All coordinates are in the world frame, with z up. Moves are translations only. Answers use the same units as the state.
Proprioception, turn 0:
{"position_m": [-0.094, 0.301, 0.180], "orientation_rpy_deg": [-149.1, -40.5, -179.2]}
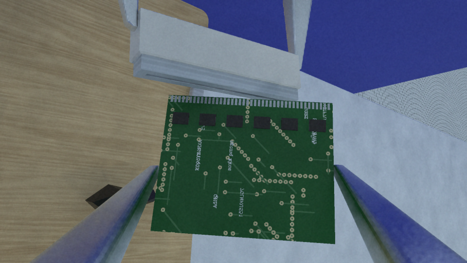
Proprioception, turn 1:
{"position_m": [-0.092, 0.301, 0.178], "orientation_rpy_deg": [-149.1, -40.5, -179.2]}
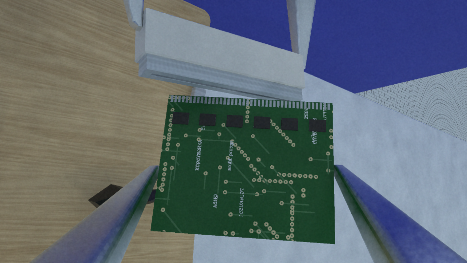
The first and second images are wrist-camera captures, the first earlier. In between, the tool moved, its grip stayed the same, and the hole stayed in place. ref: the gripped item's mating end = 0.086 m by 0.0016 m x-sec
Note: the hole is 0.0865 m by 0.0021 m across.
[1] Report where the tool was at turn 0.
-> [-0.094, 0.301, 0.180]
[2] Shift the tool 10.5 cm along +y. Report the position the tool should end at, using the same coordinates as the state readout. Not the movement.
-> [-0.092, 0.406, 0.178]
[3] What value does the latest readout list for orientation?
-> [-149.1, -40.5, -179.2]
